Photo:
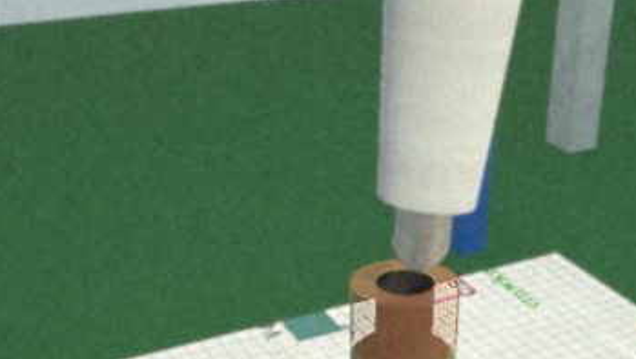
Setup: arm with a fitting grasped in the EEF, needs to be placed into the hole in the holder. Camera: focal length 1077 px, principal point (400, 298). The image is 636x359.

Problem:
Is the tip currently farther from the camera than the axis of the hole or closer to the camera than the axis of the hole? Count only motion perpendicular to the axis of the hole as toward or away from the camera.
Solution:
closer

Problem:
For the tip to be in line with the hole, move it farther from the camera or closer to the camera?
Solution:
farther

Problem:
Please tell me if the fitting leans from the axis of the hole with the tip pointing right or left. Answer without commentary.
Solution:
left

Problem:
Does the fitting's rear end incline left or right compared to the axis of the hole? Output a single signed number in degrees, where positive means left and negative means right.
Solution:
-4

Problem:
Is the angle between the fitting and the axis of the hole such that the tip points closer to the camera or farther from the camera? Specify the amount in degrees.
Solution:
farther, 4°

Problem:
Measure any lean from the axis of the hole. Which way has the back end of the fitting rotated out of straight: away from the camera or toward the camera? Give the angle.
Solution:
Toward the camera, 4°

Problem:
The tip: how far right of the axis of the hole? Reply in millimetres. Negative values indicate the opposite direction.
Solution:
+1.3

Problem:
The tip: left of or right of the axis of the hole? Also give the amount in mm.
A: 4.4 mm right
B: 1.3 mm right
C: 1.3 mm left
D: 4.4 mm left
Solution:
B
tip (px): (418, 262)
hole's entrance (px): (405, 282)
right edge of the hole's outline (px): (435, 283)
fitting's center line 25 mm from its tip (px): (447, 31)
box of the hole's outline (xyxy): [375, 269, 435, 295]
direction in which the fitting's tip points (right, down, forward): [-0.10, 0.86, 0.50]
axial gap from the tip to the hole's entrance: 4.3 mm
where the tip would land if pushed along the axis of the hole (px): (417, 298)
